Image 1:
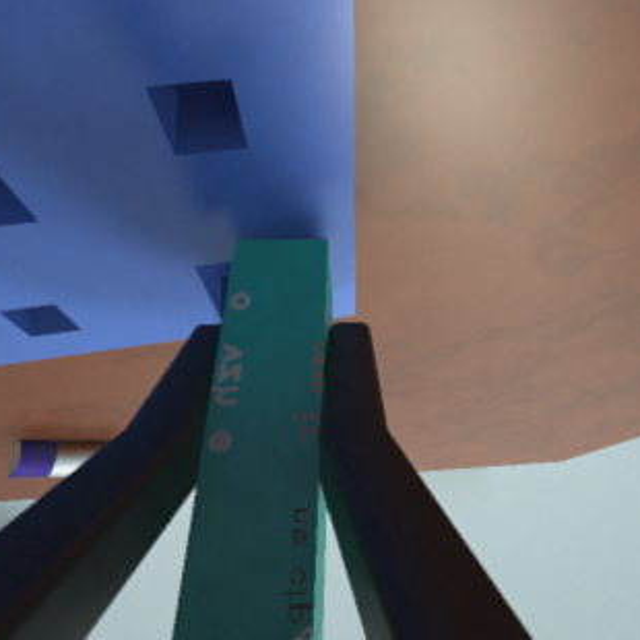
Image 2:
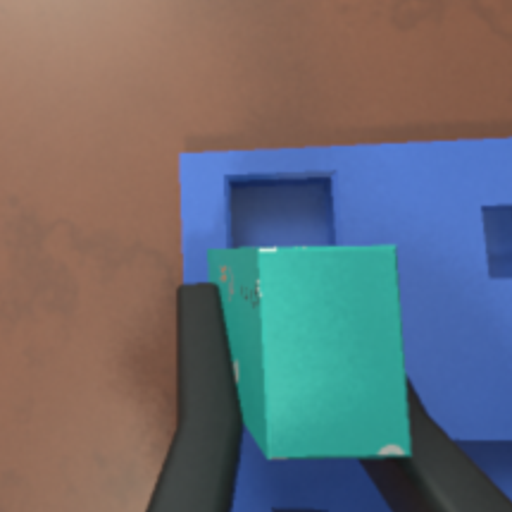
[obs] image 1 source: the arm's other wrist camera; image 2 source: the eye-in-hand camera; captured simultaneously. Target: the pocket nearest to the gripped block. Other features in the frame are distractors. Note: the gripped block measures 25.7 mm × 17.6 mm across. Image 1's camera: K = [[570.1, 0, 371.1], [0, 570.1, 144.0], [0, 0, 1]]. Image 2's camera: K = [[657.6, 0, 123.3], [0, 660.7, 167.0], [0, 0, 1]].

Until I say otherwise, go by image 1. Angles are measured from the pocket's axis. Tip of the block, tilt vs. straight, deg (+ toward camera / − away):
-2°

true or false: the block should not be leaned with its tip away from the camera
true

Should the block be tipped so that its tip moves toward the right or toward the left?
Its tip should move toward the left.

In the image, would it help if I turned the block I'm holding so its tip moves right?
No

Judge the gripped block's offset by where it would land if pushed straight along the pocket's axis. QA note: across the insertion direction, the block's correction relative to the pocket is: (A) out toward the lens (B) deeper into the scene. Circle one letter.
B

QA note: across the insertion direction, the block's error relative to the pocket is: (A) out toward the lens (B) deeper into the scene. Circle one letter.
A

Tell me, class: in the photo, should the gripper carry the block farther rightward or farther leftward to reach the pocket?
It should carry it farther leftward.

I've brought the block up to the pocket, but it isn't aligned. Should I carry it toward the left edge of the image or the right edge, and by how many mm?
The left edge, 6.7 mm
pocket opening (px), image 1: (258, 292)
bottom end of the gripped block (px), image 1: (288, 270)
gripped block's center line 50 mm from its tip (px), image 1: (262, 569)
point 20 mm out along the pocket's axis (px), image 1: (261, 383)
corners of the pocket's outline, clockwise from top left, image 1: (192, 269), (302, 255), (311, 311), (220, 323)
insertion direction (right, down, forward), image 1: [-0.15, -0.78, 0.60]
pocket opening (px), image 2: (284, 247)
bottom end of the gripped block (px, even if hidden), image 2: (250, 309)
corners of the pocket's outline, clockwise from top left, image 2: (229, 180), (332, 175), (342, 318), (235, 319)
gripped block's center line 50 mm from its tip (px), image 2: (315, 341)
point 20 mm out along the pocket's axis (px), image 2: (293, 241)
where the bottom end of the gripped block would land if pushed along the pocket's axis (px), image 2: (250, 308)
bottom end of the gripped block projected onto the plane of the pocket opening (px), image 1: (287, 262)
